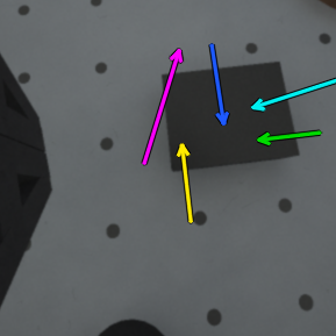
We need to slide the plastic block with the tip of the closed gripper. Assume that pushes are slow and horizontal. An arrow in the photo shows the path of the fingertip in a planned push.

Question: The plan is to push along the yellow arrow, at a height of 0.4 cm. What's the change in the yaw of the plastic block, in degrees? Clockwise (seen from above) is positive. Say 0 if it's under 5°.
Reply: 32
